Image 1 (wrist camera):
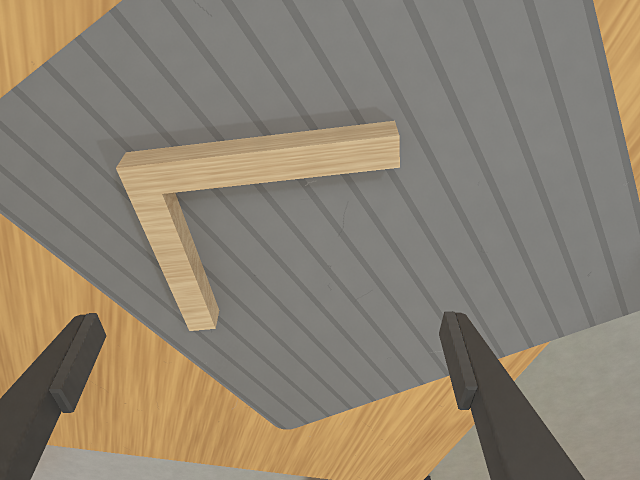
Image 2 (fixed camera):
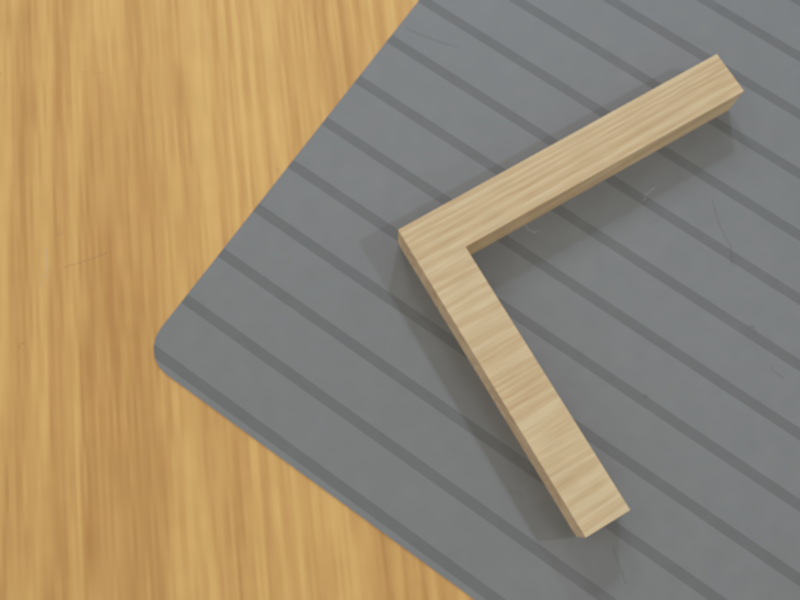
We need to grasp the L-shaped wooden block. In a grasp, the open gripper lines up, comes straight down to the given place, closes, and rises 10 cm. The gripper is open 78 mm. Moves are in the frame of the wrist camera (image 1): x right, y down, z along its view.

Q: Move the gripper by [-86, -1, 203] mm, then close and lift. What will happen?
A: It's held firmly, and lifts cleanly.

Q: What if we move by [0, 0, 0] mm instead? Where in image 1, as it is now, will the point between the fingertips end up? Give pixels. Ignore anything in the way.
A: [272, 321]

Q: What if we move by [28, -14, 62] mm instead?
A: [366, 254]

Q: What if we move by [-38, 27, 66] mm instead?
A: [188, 364]

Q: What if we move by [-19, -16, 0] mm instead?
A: [190, 252]
